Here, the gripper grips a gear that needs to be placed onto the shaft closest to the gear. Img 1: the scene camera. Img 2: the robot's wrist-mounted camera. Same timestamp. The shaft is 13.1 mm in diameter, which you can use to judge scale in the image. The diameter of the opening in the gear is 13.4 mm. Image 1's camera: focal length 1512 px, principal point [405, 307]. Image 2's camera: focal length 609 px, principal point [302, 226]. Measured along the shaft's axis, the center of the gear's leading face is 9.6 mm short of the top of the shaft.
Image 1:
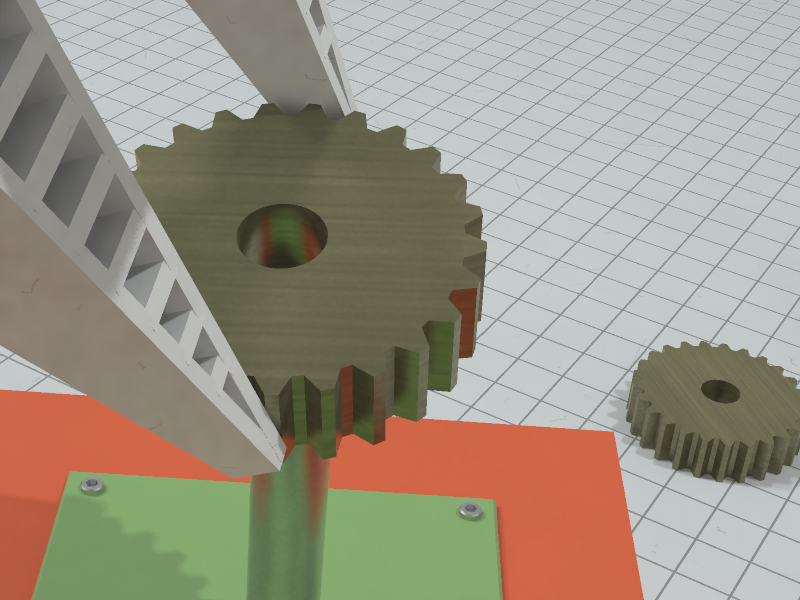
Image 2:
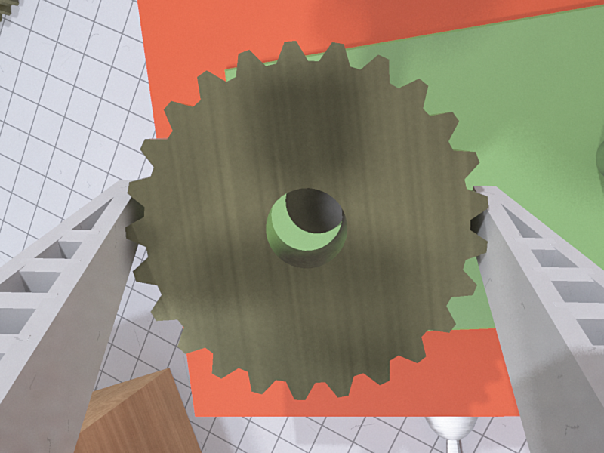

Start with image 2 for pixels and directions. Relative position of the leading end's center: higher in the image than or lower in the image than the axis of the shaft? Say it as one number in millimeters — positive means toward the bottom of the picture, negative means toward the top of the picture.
2
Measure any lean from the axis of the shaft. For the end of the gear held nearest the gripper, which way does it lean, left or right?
right
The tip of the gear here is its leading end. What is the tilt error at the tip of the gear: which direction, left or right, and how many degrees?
Left, 15°
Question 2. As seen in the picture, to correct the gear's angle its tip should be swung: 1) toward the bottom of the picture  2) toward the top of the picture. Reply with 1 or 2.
1
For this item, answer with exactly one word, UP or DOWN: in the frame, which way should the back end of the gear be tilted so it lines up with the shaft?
UP
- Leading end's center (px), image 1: [286, 305]
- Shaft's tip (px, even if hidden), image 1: [296, 356]
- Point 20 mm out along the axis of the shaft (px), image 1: [301, 247]
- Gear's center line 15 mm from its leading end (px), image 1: [282, 236]
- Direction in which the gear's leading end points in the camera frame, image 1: [-0.02, 0.67, 0.74]
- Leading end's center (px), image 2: [306, 215]
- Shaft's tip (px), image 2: [316, 202]
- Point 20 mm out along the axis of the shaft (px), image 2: [287, 211]
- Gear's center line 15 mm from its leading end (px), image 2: [306, 228]
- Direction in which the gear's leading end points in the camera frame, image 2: [0.01, -0.16, 0.99]
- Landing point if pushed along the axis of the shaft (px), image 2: [318, 210]
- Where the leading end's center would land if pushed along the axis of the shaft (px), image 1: [284, 356]
